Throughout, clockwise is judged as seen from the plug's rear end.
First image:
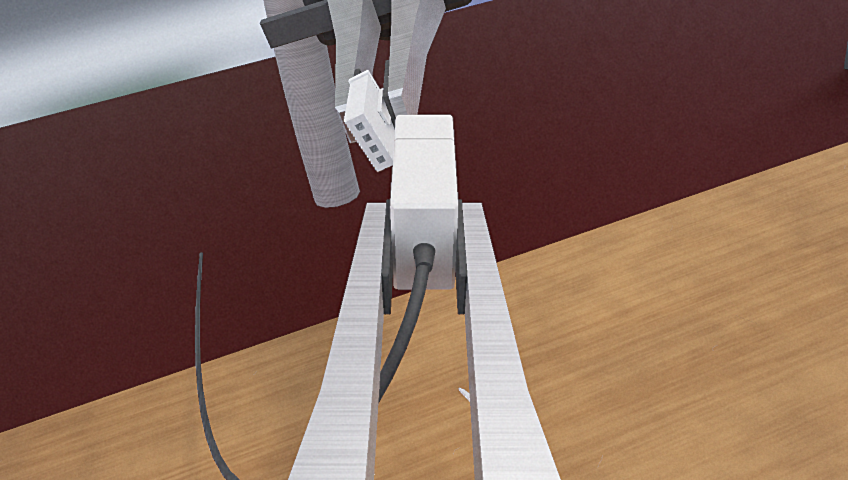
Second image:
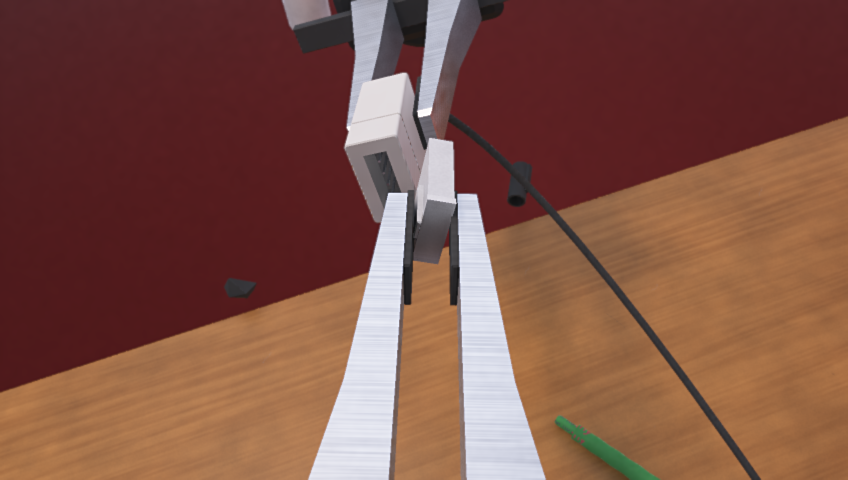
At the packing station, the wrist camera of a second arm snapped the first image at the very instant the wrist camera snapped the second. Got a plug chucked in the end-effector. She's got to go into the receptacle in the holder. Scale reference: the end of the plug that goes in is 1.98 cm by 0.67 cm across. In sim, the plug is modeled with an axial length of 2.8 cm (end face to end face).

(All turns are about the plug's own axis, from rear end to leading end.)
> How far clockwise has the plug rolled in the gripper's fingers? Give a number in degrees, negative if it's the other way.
10.9

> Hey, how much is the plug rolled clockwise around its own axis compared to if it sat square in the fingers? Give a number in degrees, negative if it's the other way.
10.9

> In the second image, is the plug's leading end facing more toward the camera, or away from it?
away
